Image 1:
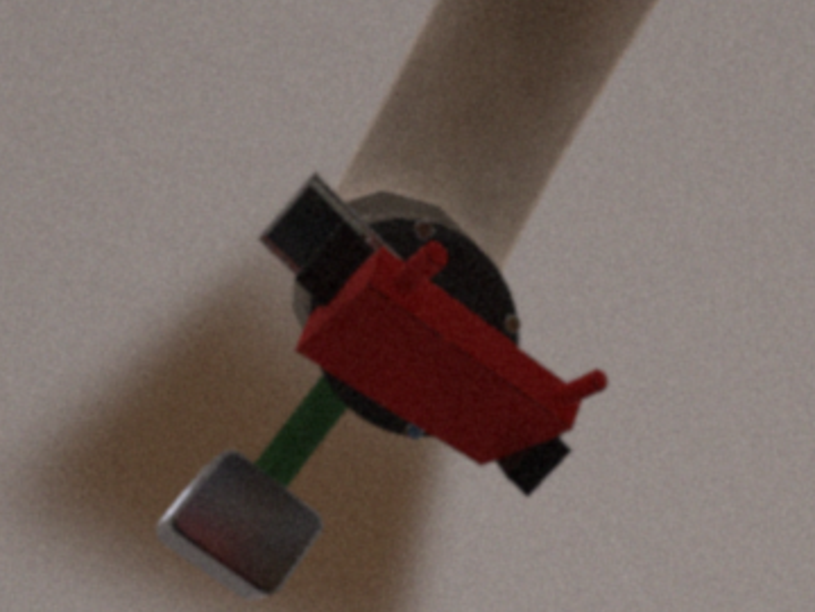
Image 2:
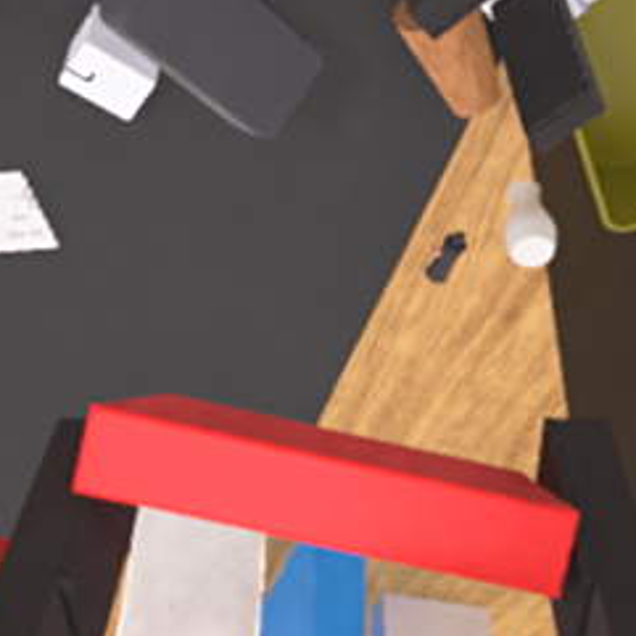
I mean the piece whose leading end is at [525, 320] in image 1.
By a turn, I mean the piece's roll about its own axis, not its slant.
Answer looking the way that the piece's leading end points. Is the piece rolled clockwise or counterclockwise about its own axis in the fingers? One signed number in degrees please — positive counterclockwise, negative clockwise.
-12
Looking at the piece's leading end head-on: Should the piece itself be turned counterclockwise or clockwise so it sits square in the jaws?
clockwise
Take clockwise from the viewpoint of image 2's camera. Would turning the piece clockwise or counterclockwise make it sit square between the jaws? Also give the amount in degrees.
counterclockwise, 12 degrees
